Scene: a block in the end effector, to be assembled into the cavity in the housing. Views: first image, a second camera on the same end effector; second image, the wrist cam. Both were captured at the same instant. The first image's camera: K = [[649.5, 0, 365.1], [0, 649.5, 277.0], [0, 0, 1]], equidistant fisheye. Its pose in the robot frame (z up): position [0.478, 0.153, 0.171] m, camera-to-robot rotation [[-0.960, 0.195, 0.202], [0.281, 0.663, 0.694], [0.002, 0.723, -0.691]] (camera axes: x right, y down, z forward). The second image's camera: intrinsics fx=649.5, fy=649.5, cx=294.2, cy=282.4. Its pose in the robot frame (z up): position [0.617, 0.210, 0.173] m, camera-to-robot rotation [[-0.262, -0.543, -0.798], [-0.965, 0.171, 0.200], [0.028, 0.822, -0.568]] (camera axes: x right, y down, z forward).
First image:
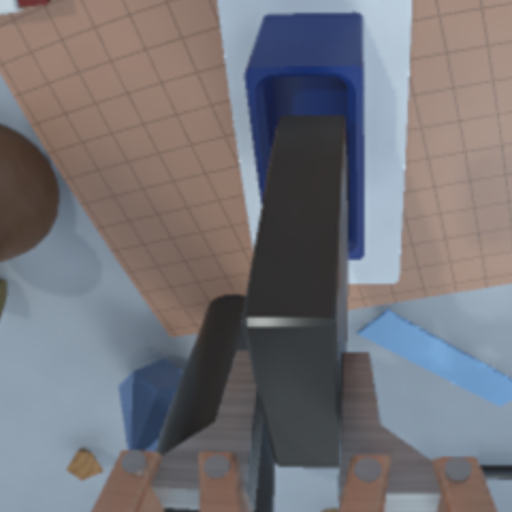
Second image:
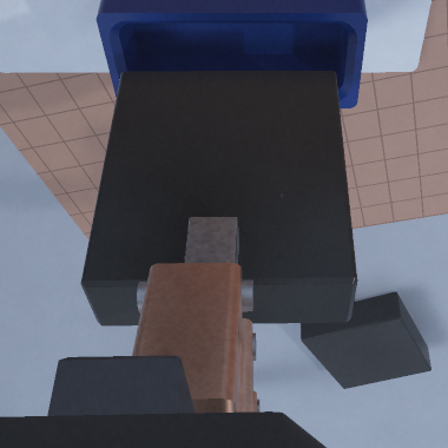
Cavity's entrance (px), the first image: [310, 174]
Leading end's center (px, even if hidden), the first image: [316, 198]
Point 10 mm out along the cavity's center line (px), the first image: [307, 198]
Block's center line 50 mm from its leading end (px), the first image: [303, 358]
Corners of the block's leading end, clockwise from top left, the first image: [282, 116], [341, 116], [345, 267], [297, 267]
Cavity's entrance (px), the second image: [235, 64]
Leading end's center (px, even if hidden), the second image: [231, 94]
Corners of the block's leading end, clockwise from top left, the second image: [125, 71], [332, 71], [328, 115], [135, 116]
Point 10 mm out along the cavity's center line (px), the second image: [234, 90]
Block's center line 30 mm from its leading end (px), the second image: [227, 184]
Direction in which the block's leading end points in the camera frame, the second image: [-0.03, -0.82, 0.57]
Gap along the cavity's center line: 0.90 cm
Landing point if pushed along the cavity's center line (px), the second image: [232, 71]
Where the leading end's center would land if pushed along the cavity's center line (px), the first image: [318, 177]
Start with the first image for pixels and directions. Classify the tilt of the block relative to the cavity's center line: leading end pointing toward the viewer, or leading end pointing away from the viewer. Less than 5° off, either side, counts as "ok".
ok
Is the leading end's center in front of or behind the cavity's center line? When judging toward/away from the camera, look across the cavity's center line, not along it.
Behind
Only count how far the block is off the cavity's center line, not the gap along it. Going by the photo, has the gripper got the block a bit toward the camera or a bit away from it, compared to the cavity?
A bit away from the camera, 0.8 mm.
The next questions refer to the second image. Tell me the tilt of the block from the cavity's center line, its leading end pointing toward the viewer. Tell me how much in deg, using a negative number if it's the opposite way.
0
